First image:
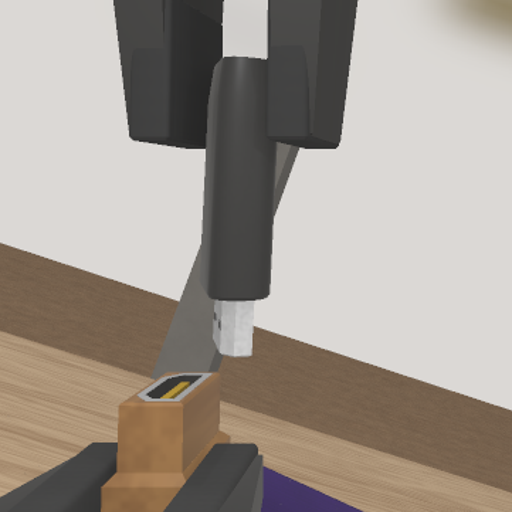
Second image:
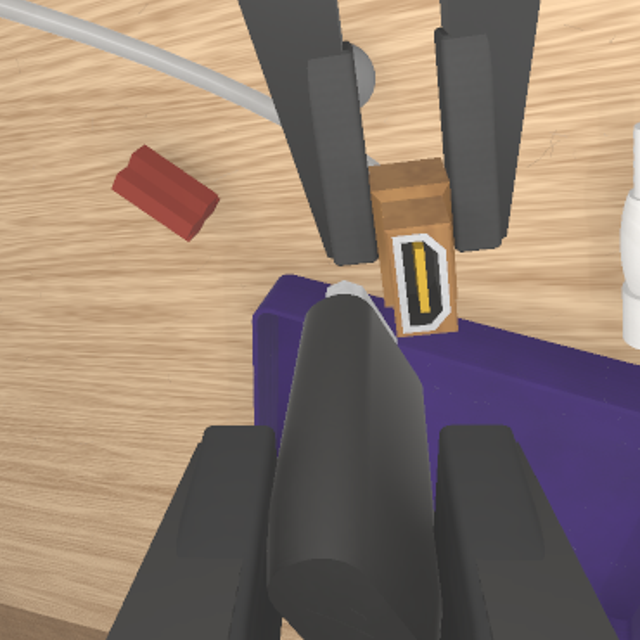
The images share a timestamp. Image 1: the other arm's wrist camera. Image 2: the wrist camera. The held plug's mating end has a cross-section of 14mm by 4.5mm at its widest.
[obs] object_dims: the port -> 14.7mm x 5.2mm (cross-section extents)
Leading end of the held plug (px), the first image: (230, 346)
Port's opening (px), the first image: (173, 386)
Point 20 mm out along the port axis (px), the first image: (176, 260)
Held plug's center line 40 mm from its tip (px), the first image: (242, 98)
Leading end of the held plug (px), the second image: (366, 318)
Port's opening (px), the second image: (422, 284)
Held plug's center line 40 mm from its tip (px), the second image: (356, 571)
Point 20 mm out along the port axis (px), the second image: (439, 370)
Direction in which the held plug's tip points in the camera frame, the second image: [0.07, -0.42, 0.90]
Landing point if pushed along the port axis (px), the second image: (365, 294)
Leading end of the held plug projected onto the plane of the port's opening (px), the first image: (229, 385)
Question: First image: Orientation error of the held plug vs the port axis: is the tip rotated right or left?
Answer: Left
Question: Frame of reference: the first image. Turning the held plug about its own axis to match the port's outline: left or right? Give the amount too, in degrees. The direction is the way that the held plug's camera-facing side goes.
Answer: Left, 23 deg
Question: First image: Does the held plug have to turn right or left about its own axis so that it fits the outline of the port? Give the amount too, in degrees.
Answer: Left, 23 deg
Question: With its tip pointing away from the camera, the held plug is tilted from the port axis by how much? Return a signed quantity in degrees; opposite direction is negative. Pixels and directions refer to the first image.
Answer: 3
